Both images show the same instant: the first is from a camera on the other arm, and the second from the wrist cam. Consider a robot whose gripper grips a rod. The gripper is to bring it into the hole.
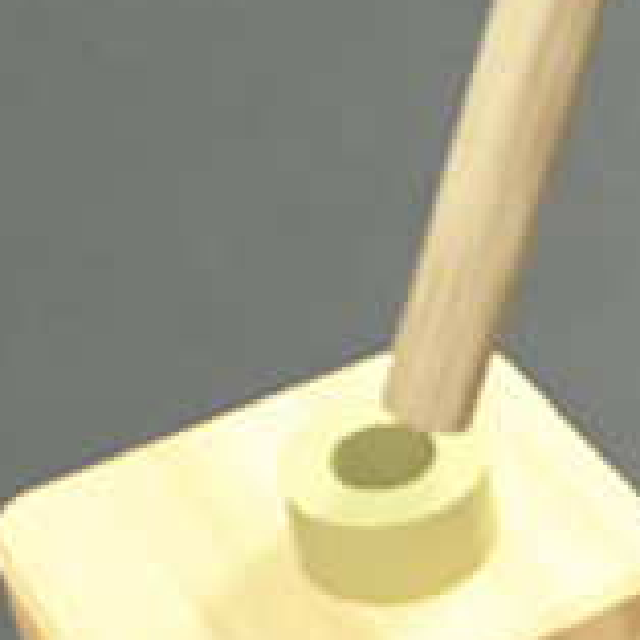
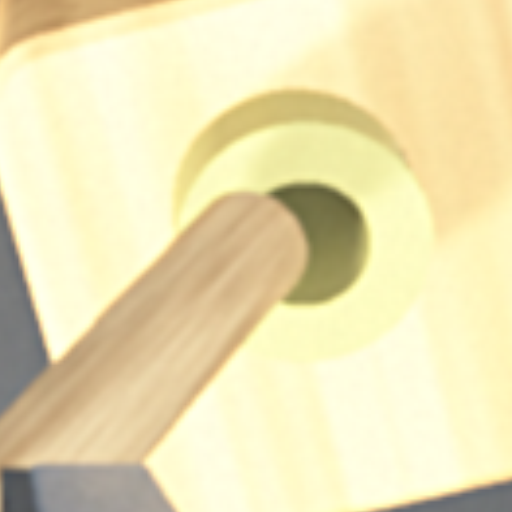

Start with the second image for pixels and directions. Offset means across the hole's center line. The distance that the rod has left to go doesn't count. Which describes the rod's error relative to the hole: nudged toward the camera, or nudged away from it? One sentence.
It's nudged toward the camera.
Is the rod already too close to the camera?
Yes
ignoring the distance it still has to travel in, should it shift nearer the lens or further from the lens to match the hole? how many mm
further from the lens, 2.9 mm
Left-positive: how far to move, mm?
-3.7 mm
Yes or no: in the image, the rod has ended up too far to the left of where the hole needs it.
Yes
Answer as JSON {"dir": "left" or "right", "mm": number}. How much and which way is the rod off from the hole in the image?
{"dir": "left", "mm": 3.7}
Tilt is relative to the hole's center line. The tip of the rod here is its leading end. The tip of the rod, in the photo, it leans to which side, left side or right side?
right
